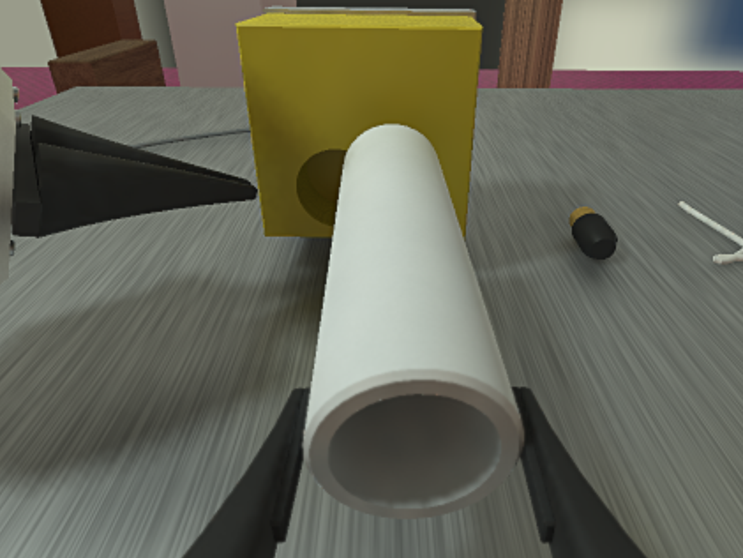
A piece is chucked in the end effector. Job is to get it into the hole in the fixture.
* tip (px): (391, 171)
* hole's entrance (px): (338, 189)
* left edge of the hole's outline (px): (296, 178)
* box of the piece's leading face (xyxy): [343, 124, 438, 213]
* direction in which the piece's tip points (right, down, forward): [-0.05, -0.49, 0.87]
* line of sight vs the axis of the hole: 25°
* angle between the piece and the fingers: 4°
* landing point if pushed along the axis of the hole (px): (393, 152)
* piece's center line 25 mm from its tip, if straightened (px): (388, 196)
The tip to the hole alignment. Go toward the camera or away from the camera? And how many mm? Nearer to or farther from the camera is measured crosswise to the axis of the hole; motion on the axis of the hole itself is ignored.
24.1 mm away
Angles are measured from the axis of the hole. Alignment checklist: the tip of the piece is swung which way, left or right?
left
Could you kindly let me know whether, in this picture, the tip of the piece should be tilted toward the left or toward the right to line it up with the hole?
The tip should be tilted toward the right.
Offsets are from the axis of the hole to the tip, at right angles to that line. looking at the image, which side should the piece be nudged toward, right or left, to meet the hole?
left
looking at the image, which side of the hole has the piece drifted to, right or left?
right
